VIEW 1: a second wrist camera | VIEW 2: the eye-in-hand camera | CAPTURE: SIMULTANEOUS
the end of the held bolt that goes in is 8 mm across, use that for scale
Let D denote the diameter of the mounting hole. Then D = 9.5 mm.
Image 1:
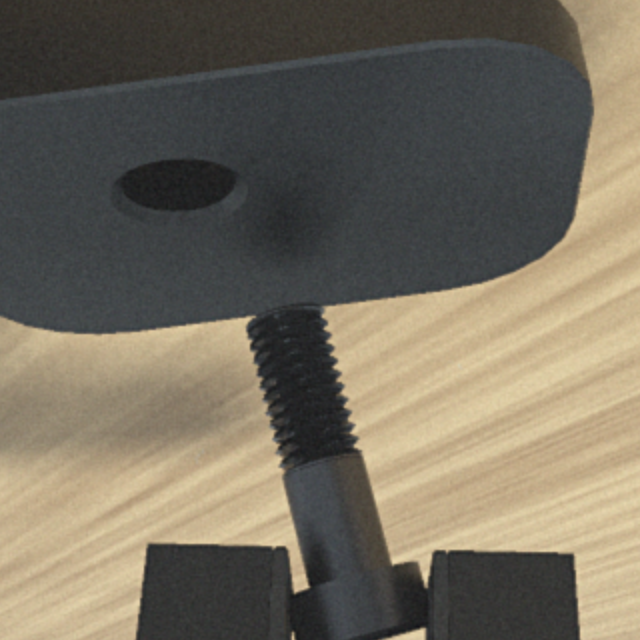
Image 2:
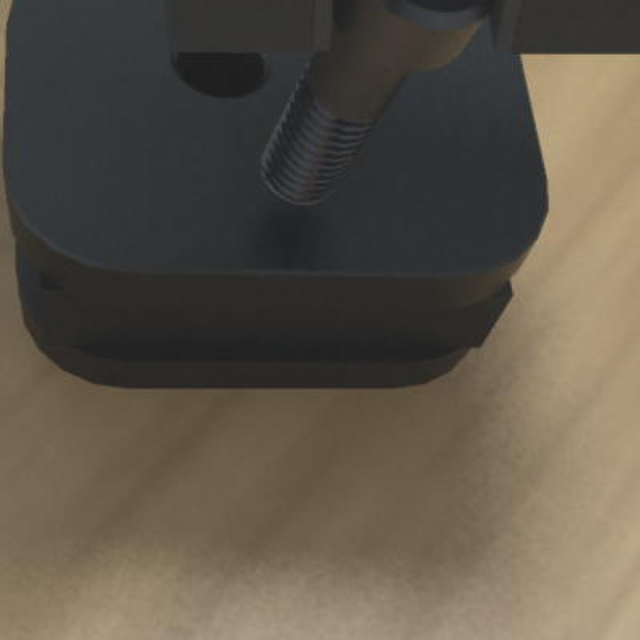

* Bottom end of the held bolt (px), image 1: (284, 316)
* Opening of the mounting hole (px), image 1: (179, 194)
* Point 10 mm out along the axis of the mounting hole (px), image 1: (185, 303)
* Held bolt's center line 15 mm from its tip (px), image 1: (323, 469)
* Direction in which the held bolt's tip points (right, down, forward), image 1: [-0.26, -0.92, 0.29]
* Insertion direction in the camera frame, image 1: [-0.11, -0.90, 0.43]
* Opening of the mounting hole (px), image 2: (222, 57)
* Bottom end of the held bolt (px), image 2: (297, 172)
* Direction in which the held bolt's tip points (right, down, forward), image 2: [-0.27, 0.26, 0.93]
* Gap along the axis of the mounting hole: 4 mm
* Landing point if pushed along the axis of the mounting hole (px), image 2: (290, 199)
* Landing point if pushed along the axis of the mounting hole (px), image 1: (280, 277)
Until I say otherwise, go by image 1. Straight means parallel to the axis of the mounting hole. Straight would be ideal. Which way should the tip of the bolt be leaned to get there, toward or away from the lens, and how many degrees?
Away from the lens, 7°
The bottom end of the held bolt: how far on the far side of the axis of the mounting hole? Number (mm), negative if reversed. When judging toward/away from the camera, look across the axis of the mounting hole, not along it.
18
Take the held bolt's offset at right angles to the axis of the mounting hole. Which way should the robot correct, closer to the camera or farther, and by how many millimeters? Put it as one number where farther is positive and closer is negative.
-18 mm
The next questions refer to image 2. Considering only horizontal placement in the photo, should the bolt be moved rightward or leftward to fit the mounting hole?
It should be moved leftward.
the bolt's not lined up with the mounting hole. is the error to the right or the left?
to the right
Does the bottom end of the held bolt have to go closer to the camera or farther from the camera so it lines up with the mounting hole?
Farther
